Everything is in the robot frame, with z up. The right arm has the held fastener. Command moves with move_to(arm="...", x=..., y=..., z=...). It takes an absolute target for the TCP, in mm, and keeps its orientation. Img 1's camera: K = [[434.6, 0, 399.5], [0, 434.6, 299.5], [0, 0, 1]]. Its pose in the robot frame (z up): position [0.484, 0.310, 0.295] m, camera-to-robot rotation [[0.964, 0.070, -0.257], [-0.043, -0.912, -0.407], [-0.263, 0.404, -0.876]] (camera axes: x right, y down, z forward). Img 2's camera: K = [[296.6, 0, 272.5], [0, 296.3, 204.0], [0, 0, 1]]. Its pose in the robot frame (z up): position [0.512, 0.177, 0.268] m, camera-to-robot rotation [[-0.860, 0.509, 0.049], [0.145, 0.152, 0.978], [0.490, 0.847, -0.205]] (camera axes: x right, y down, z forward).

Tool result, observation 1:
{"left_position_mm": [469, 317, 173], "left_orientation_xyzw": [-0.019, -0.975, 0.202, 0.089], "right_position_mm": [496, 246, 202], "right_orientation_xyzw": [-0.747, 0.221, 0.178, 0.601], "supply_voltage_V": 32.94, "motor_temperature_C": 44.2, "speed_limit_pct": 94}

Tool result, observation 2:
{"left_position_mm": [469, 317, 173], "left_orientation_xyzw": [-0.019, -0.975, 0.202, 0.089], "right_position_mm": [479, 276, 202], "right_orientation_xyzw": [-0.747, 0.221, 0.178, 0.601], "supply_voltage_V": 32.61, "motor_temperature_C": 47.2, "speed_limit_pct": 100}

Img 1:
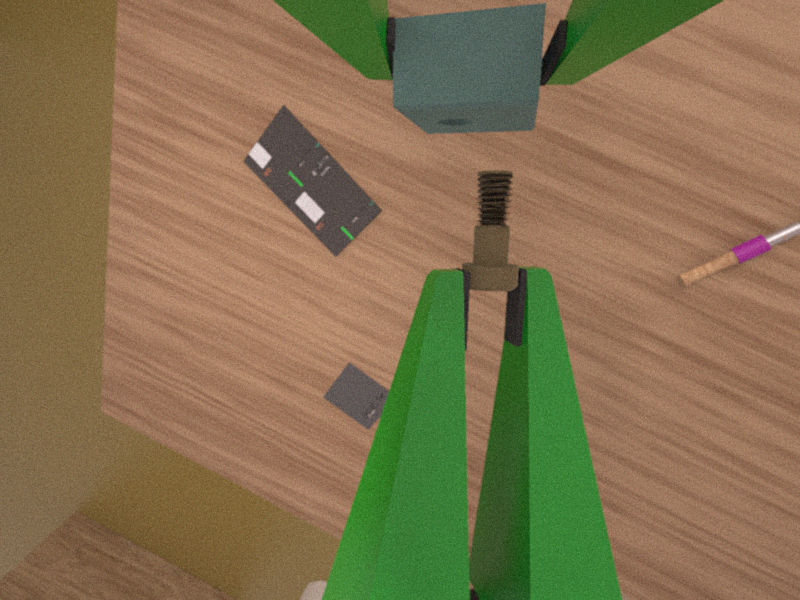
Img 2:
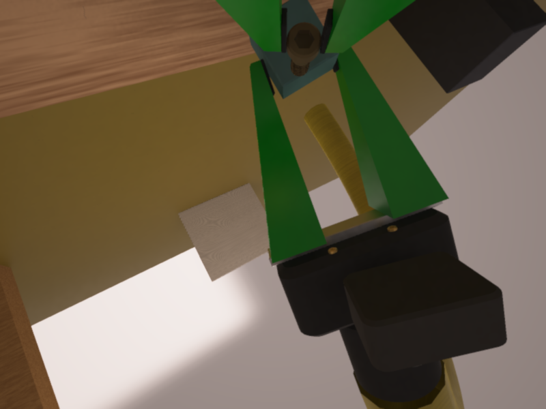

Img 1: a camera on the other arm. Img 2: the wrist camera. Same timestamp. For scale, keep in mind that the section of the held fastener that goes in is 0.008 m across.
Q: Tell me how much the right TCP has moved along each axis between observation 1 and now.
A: [-17, 30, 0]
